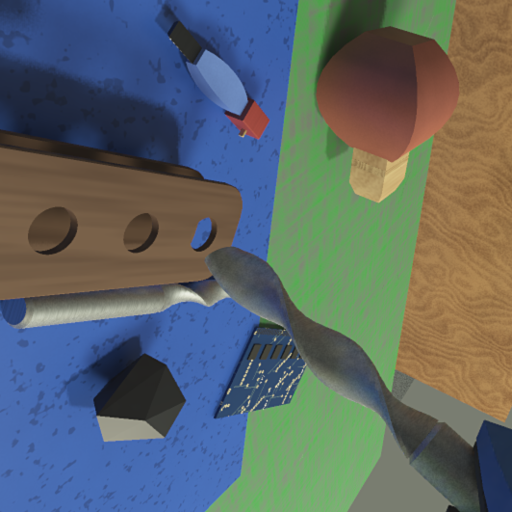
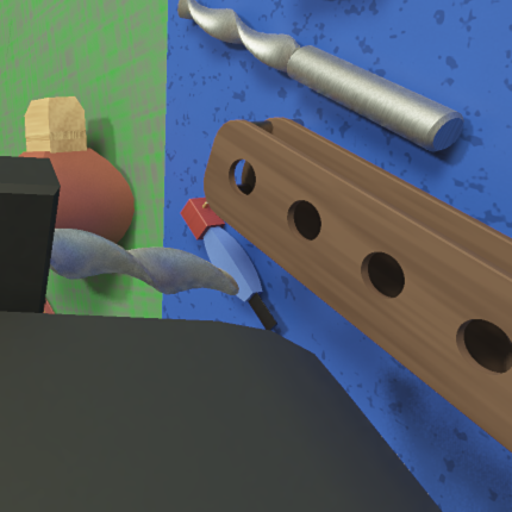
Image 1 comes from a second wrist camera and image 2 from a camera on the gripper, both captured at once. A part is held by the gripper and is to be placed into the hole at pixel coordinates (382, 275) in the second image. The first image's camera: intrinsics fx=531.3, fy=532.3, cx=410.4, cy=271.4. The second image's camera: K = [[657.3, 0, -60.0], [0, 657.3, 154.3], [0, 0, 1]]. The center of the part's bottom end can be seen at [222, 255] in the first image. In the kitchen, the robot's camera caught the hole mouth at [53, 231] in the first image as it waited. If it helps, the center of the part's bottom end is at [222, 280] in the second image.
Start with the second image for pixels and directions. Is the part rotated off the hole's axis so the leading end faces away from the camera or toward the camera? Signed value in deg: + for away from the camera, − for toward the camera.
11
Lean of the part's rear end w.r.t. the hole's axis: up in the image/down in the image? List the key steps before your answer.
Leading end at [222, 280]
50 mm back along its center line: [74, 254]
If it were straight, that would be at [59, 305]
The difference has a component of 46.2 px up in the image
At about 4.1 px/mm, that's 46.2 / 4.1 = 11.3 mm
Its rear end leans asin(11.3 / 50) = 13° that way, so its leading end points down in the image
=> Up
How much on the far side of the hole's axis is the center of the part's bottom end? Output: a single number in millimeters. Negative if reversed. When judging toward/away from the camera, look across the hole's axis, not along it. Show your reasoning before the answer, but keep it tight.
The second image: leading end at [222, 280], hole at [382, 275]
The first image: leading end at [222, 255], hole at [53, 231]
Let g be the gap along the axis, d the offset away from the second image's camera, and s the offset downward in the second image
s ≈ -4.9 mm
In the second image it looks 36.4 mm out along the axis: 0.65 g + 0.76 d + 0.01 s = 36.4
In the first image it looks -13.4 mm across the axis (down is positive): -0.92 d - 0.4 s = -13.4
Solving: g = 36.6 mm, d = 16.7 mm
=> 16.7
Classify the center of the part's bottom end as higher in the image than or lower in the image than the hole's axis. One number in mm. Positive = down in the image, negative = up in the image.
-4.9
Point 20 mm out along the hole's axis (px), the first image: [114, 261]
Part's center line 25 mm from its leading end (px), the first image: [292, 319]
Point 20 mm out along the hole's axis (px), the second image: [323, 284]
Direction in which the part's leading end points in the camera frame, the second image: [0.90, 0.21, 0.39]
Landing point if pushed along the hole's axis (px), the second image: [326, 265]
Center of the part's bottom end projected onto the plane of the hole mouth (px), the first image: [115, 204]
